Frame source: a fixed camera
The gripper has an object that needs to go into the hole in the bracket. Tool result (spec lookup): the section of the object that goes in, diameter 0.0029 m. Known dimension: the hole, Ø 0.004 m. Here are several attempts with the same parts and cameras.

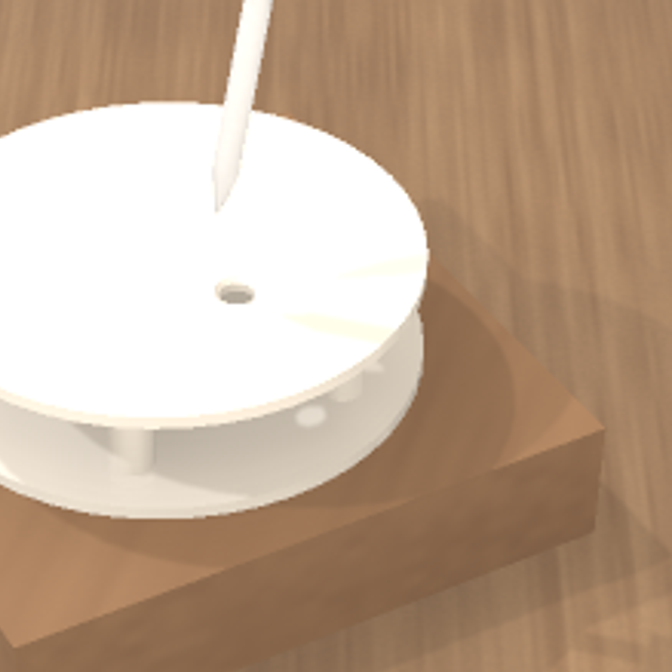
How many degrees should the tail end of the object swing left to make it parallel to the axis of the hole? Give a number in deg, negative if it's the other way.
11.5
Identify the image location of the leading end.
[217, 212]
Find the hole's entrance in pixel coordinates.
[237, 290]

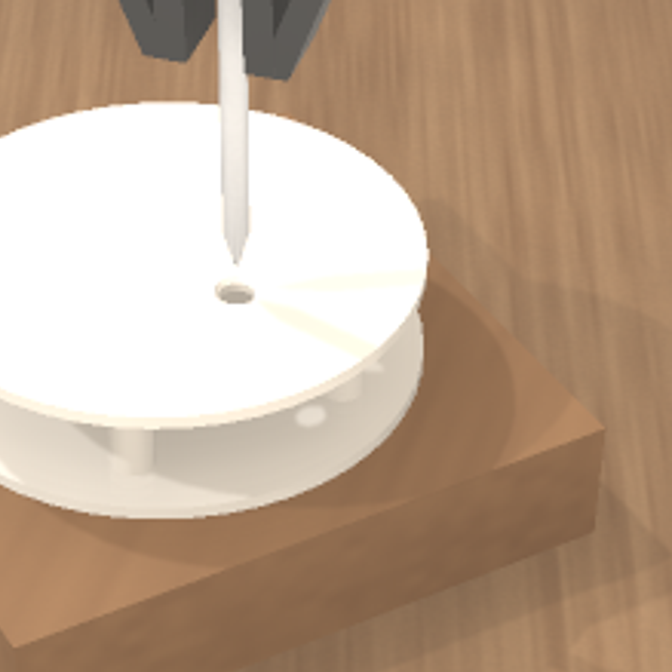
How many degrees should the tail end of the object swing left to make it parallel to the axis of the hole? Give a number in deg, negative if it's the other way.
0.0
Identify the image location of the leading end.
[236, 265]
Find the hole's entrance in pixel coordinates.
[237, 290]

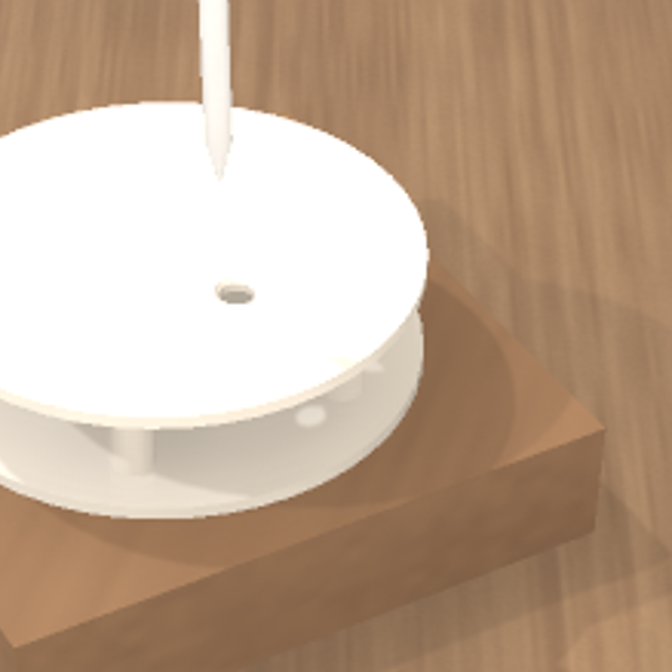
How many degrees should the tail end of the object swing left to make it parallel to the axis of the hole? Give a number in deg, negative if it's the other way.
-0.9
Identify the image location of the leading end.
[220, 180]
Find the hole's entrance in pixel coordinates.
[237, 290]

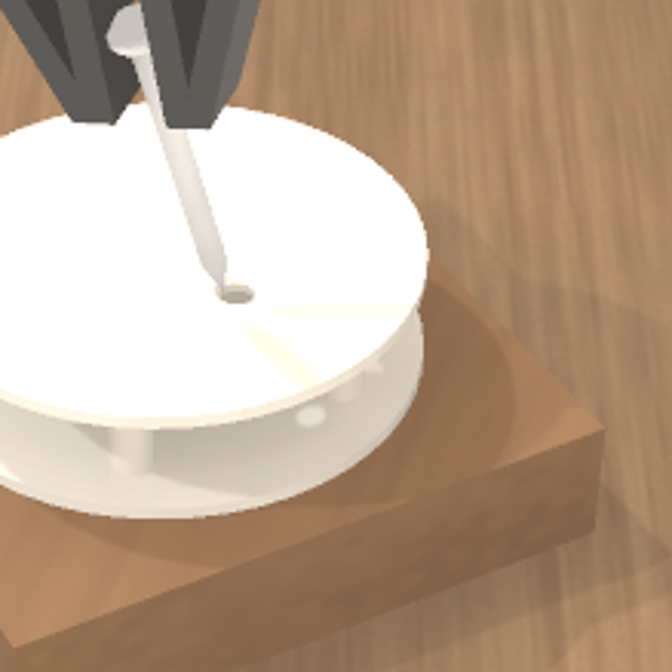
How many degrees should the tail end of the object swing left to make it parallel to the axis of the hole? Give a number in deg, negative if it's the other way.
-12.2
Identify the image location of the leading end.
[223, 289]
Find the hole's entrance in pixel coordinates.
[237, 290]

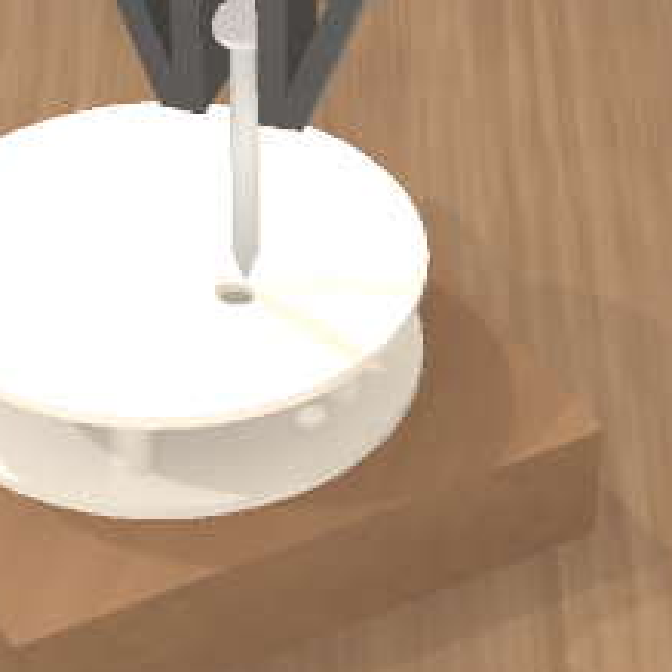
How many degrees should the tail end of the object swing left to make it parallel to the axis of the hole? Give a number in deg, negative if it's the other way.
0.3
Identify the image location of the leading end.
[245, 277]
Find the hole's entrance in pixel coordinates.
[237, 290]

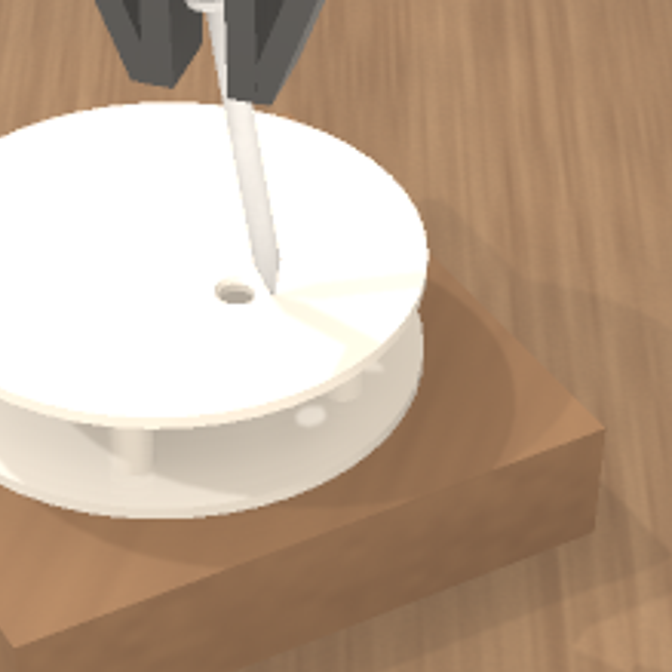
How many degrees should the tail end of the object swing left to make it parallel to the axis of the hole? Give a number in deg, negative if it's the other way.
-8.7
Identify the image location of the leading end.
[273, 295]
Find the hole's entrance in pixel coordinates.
[237, 290]

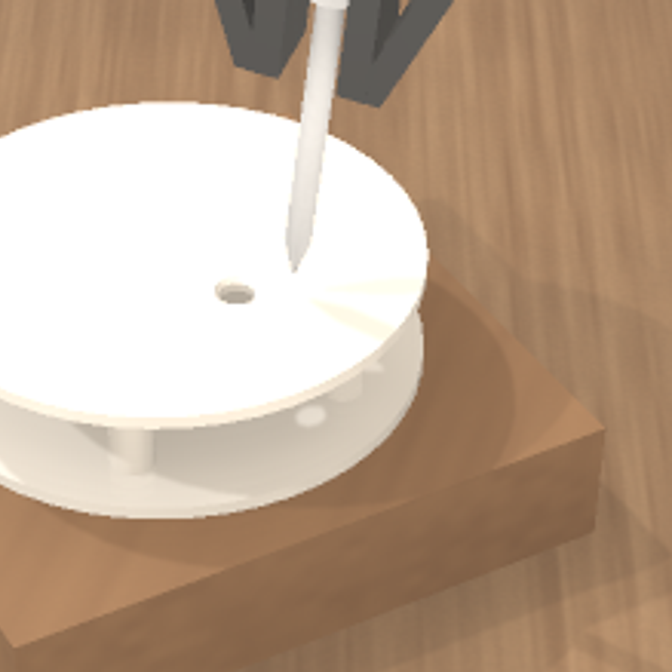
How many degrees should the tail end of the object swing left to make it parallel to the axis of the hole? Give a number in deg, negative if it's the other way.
6.2
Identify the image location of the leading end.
[293, 271]
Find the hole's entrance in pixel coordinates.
[237, 290]

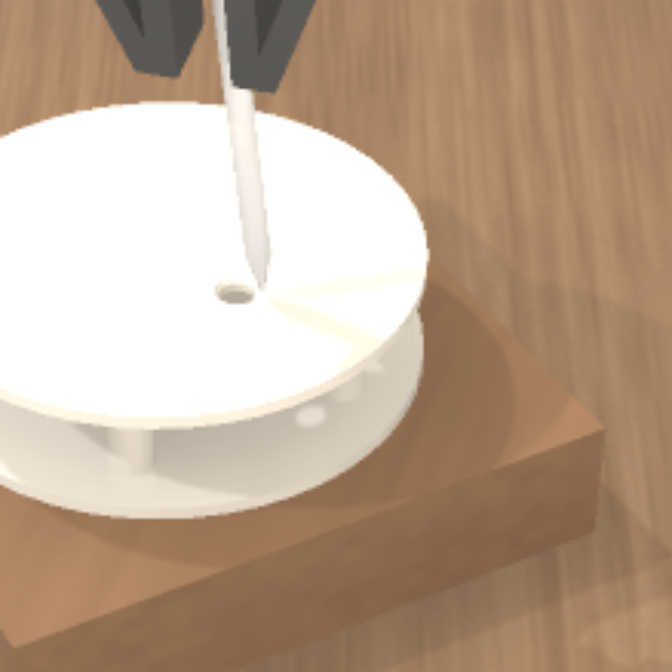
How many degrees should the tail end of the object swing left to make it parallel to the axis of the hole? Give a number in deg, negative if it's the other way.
-5.8
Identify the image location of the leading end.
[262, 290]
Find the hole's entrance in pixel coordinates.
[237, 290]
